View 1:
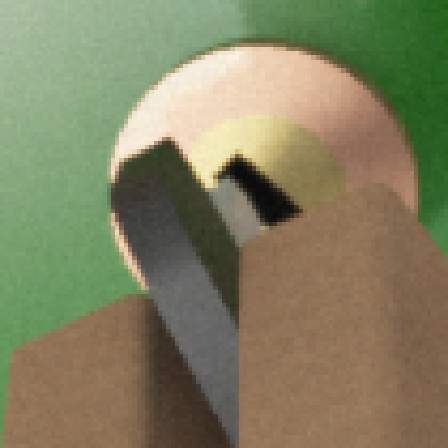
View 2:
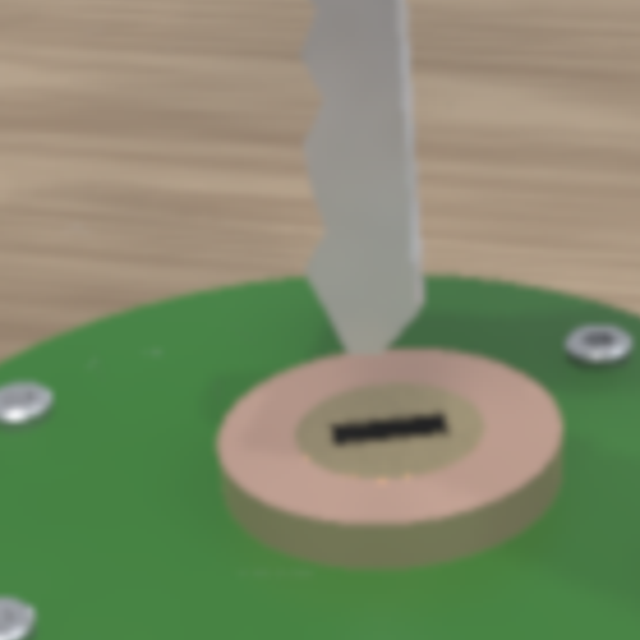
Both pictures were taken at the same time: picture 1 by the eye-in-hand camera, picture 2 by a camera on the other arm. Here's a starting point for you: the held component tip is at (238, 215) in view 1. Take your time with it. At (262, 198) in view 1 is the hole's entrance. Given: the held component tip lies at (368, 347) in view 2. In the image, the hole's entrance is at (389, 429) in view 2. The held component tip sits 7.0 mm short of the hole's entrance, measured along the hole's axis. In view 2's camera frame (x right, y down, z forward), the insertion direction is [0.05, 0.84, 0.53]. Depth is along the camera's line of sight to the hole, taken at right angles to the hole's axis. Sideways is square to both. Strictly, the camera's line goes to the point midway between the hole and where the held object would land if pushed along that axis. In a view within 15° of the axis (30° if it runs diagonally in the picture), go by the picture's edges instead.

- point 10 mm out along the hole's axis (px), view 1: (249, 231)
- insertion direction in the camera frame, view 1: [0.07, -0.25, 0.96]
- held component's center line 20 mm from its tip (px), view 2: (347, 59)
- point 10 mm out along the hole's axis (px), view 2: (381, 304)
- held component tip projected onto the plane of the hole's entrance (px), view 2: (374, 434)
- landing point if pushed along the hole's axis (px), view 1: (248, 192)
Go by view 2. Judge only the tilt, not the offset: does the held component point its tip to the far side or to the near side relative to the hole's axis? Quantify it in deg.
near side, 8 degrees
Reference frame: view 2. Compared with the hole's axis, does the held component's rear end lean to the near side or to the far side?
far side
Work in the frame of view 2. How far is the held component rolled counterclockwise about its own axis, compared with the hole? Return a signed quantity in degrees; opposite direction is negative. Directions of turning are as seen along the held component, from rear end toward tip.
-19
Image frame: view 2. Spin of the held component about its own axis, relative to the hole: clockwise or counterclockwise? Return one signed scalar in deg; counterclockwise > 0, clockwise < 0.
-19
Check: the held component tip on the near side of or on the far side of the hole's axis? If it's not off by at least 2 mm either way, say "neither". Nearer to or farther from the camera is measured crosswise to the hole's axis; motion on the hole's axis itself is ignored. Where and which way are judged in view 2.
neither
